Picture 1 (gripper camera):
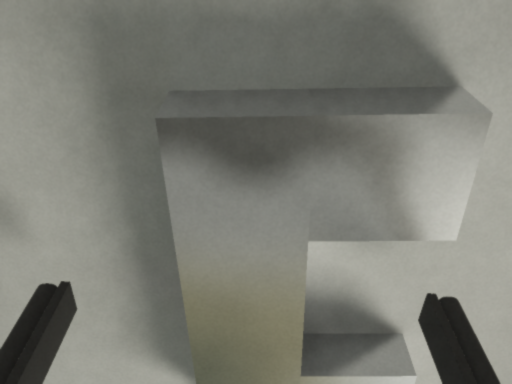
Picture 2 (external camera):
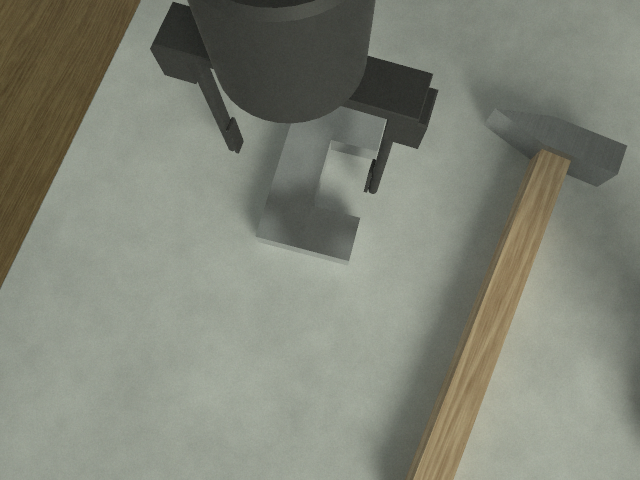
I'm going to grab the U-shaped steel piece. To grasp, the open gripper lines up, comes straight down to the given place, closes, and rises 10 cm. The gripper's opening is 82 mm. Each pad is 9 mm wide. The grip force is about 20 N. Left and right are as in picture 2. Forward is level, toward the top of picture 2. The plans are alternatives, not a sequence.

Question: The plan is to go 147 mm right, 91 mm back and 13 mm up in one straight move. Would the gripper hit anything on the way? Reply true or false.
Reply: true

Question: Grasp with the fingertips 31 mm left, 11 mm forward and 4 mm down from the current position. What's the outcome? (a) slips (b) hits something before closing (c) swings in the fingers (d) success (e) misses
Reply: b

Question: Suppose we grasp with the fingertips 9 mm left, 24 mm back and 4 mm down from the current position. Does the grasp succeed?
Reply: No

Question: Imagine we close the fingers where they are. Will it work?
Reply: Yes.

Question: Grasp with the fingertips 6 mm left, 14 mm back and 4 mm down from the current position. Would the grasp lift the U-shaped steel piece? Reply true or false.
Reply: true

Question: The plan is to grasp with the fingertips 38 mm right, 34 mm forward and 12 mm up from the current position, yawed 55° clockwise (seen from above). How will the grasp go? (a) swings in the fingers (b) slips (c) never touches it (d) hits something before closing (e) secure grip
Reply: c

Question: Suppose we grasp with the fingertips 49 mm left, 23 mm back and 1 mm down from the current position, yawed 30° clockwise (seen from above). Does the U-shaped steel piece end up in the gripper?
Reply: No.

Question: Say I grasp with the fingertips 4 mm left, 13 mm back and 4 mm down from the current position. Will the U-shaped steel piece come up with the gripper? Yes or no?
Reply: Yes

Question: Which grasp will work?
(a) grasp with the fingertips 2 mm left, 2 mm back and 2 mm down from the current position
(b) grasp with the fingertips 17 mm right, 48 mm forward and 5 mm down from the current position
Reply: (a)

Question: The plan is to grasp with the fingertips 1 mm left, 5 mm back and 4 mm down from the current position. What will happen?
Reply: It's held firmly, and lifts cleanly.

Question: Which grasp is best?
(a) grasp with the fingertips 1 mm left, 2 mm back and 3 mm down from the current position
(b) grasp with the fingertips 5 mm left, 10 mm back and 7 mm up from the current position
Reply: (a)
